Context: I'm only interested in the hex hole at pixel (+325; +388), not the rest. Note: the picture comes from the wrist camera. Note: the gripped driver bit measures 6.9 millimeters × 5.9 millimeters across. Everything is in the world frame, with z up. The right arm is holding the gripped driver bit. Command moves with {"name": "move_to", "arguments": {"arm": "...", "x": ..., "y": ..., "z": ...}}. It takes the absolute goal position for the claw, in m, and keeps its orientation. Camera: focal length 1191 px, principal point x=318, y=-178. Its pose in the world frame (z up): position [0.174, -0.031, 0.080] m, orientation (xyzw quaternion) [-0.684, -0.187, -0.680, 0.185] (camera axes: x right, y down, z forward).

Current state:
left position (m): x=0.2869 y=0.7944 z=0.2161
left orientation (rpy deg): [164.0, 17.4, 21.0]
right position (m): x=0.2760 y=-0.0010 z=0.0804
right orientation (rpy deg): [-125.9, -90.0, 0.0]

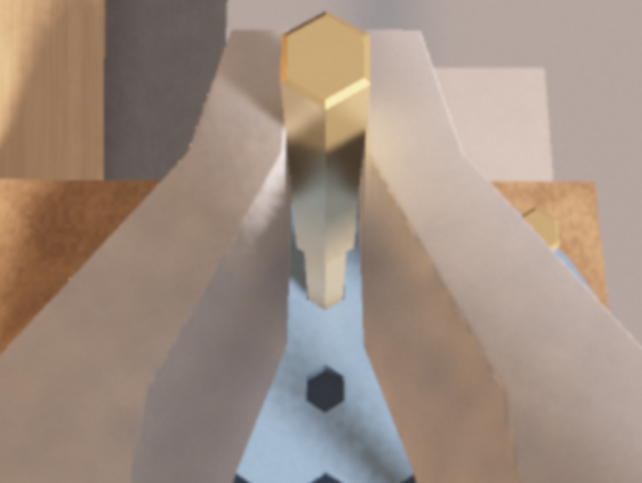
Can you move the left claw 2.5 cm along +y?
{"name": "move_to", "arguments": {"arm": "left", "x": 0.2869, "y": 0.8194, "z": 0.2161}}
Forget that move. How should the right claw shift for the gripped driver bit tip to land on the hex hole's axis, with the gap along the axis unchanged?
{"name": "move_to", "arguments": {"arm": "right", "x": 0.2760, "y": -0.0081, "z": 0.0804}}
